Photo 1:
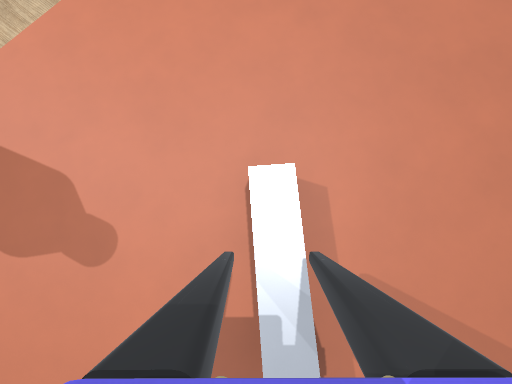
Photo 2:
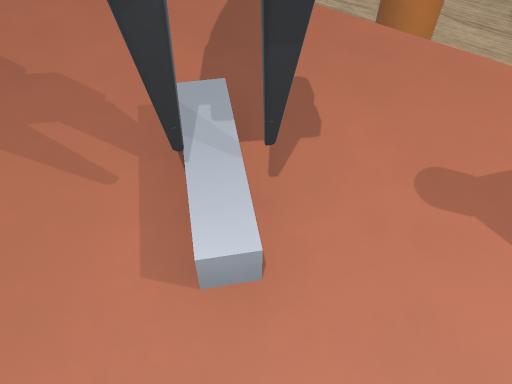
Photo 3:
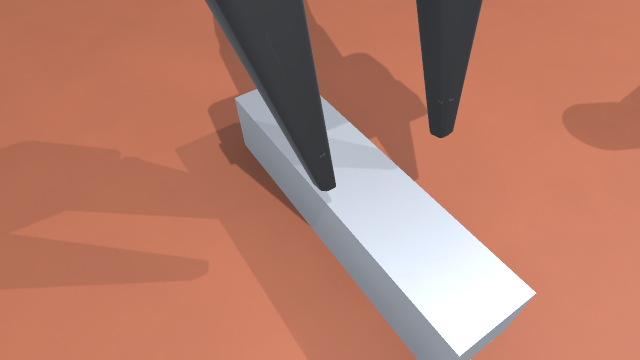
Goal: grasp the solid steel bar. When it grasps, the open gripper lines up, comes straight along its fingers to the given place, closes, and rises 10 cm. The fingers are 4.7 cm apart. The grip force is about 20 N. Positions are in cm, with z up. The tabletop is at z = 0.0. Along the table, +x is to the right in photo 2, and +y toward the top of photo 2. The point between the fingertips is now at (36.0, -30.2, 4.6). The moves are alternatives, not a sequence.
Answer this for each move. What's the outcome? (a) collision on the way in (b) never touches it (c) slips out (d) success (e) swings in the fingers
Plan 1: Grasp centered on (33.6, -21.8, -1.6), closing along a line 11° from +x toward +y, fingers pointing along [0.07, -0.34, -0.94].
a
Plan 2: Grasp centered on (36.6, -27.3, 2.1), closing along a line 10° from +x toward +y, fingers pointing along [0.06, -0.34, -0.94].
a
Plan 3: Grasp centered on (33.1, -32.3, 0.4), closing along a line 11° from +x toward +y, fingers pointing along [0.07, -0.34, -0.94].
a
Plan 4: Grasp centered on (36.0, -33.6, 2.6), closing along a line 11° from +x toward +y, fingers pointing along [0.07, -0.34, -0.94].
e
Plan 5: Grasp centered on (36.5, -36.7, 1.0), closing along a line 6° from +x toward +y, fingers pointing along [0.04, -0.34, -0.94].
e
